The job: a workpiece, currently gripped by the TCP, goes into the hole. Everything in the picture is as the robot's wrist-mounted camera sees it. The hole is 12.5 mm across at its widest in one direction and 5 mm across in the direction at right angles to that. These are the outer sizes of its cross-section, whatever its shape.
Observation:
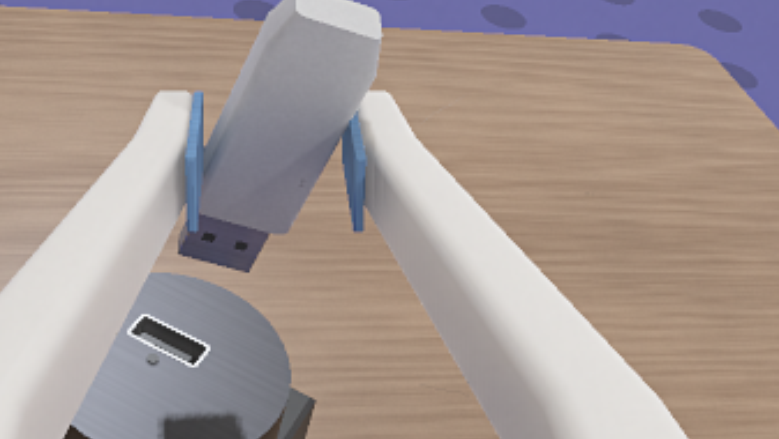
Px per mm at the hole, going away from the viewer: 4.4
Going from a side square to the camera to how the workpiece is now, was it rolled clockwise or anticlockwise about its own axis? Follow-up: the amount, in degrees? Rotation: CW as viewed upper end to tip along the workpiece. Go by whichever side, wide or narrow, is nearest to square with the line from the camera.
17.6° anticlockwise
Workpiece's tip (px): (213, 254)
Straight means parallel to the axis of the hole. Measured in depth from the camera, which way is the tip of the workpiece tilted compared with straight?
Away from the camera
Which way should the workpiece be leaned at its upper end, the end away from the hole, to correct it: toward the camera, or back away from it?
Back away from it
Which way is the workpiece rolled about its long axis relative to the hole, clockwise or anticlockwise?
Anticlockwise
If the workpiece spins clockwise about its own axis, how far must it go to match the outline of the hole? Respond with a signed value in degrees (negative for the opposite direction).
+27.3
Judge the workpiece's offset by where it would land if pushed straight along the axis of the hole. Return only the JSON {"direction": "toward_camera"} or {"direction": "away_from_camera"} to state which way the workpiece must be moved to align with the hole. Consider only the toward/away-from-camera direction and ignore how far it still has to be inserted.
{"direction": "toward_camera"}
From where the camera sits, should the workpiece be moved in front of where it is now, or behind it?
in front
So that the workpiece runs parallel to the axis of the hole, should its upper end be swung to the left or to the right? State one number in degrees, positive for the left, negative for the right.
+11.2
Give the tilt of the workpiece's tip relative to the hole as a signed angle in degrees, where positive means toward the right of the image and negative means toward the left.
-11.2°
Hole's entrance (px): (168, 340)
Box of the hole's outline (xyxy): [129, 315, 208, 365]
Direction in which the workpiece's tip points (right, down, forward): [-0.35, 0.73, 0.59]
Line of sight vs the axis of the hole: 44.7°
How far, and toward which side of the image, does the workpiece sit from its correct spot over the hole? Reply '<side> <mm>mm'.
right 4.5mm
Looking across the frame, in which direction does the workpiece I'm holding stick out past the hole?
To the right.
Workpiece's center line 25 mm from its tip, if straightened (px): (239, 128)
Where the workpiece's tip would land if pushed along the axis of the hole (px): (195, 341)
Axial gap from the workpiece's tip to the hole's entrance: 19.5 mm
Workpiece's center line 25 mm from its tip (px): (269, 145)
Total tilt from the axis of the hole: 12.2°
